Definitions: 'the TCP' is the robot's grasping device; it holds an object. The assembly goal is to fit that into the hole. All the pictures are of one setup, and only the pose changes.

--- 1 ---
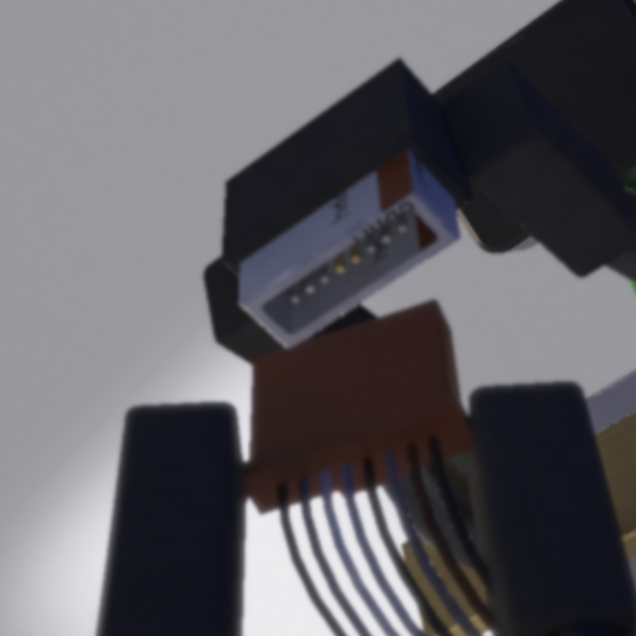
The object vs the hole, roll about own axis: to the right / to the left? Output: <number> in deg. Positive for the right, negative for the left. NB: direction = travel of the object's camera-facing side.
+16.1
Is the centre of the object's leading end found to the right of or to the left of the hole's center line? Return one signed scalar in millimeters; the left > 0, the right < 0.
0
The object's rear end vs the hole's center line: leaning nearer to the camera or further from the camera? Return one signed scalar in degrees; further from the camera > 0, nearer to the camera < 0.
+0.4
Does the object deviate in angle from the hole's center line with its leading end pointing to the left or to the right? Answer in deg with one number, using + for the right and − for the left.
+0.6
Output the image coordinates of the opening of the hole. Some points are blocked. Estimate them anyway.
(348, 273)

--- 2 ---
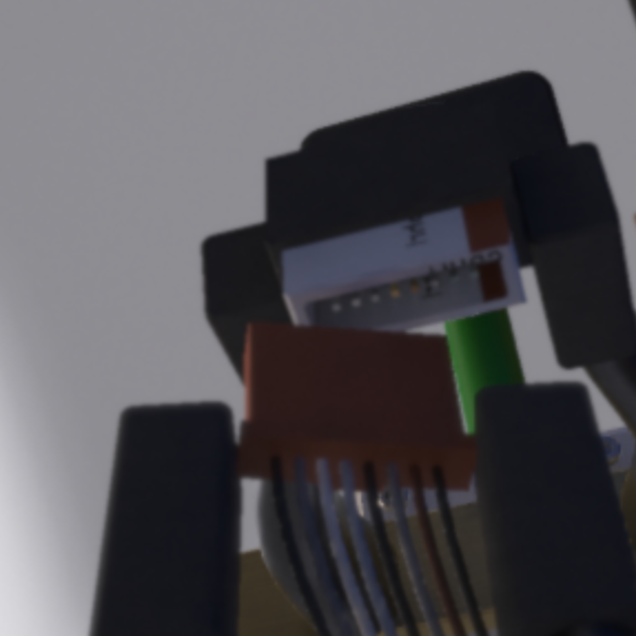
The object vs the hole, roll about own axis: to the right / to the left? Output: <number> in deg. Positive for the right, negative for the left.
+22.3
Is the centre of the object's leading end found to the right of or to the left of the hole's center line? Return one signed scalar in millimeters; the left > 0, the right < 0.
+6
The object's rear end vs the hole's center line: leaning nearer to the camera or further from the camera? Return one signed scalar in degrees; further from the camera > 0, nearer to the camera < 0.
+0.4
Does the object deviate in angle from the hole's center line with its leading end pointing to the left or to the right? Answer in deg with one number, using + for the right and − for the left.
-0.7
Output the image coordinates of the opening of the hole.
(406, 300)

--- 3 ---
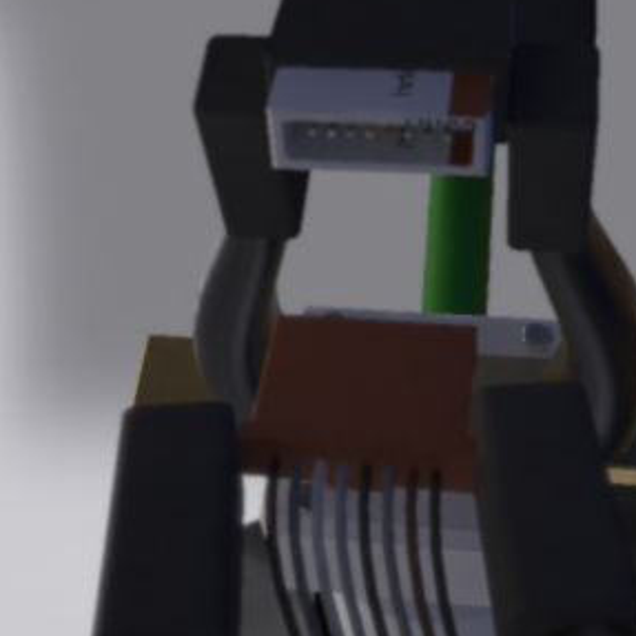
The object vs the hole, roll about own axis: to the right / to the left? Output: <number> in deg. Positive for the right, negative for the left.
+0.2
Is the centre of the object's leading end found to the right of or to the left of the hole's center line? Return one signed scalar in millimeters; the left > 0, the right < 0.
-3
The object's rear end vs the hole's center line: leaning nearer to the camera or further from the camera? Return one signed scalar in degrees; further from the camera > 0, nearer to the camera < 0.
0.0
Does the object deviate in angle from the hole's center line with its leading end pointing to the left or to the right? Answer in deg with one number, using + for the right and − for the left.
0.0
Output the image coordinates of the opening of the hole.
(377, 143)
